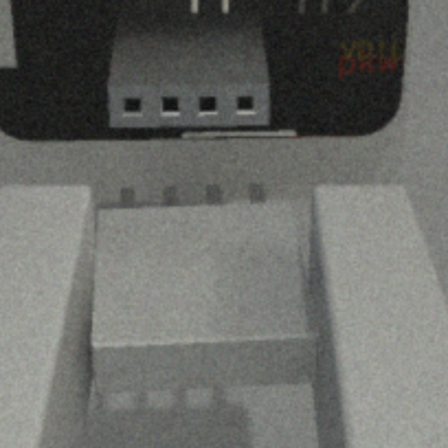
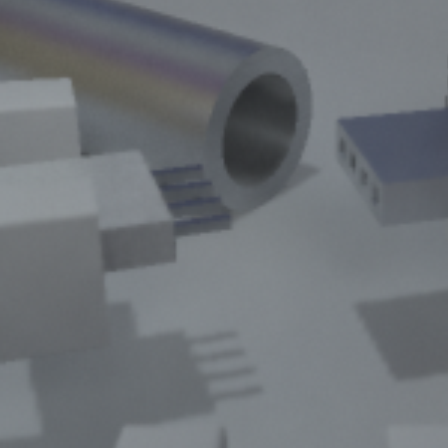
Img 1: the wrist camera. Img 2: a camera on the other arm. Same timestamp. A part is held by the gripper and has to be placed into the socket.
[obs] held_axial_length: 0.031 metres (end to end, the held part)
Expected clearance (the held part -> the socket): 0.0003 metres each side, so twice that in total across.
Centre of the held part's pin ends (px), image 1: (191, 190)
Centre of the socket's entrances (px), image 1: (189, 105)
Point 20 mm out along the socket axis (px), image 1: (189, 182)
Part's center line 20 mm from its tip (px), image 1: (200, 292)
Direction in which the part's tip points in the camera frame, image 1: [-0.07, -0.47, 0.88]
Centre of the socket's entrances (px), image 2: (357, 170)
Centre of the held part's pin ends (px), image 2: (216, 195)
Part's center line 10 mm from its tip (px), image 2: (142, 205)
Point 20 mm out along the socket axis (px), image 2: (215, 186)
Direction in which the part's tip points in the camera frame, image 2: [0.95, -0.17, 0.27]
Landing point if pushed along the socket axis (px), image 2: (358, 179)
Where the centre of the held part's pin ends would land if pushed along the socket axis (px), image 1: (191, 113)
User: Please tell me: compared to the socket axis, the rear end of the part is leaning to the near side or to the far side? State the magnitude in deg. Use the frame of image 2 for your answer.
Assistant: Near side, 2.0 deg
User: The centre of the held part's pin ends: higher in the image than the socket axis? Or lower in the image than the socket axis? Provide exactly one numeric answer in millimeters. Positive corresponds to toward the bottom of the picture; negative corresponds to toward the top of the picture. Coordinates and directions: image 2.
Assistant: 1
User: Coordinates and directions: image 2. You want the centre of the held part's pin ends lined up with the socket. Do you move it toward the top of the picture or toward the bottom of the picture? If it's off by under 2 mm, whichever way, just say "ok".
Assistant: ok
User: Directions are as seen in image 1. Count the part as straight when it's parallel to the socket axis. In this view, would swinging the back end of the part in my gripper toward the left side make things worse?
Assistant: No
